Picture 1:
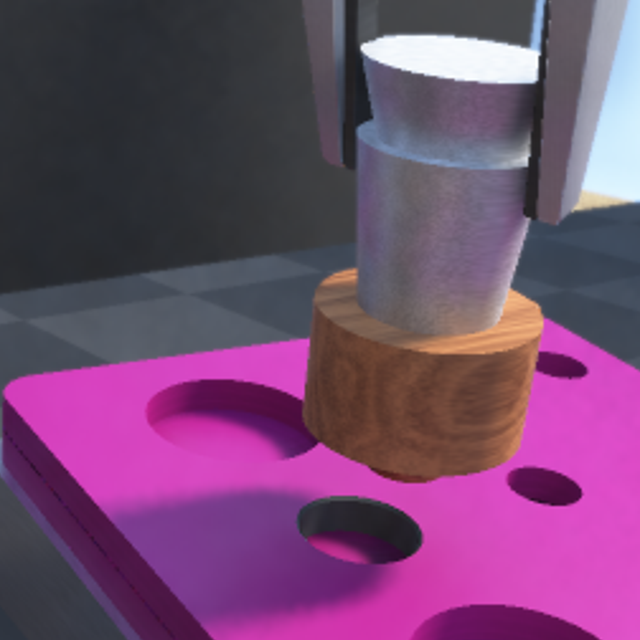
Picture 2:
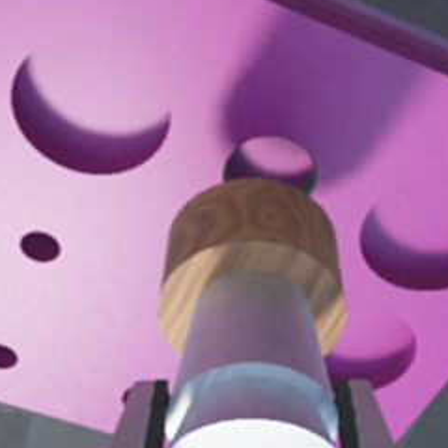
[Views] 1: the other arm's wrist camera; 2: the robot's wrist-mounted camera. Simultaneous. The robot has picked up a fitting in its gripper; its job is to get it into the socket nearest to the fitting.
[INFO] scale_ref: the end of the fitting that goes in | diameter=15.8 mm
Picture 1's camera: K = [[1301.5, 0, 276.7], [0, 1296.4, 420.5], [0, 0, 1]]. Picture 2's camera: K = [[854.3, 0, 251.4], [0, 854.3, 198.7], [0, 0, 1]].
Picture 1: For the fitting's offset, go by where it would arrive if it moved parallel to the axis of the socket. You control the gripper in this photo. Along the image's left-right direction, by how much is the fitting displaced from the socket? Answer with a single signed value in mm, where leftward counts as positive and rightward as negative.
-4.5 mm
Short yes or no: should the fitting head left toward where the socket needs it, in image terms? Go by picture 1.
Yes
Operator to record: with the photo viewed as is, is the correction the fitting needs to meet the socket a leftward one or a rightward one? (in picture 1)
Leftward
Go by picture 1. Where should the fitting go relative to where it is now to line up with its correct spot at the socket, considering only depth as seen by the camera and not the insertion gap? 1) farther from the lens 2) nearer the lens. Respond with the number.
2
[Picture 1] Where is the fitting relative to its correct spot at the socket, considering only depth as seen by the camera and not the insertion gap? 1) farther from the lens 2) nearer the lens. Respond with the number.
1
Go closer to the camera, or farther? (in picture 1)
Closer.
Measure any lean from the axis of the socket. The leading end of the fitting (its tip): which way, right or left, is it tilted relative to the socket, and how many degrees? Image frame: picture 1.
Right, 2.2°
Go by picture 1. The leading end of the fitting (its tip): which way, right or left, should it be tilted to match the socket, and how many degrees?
Left, 2.2°
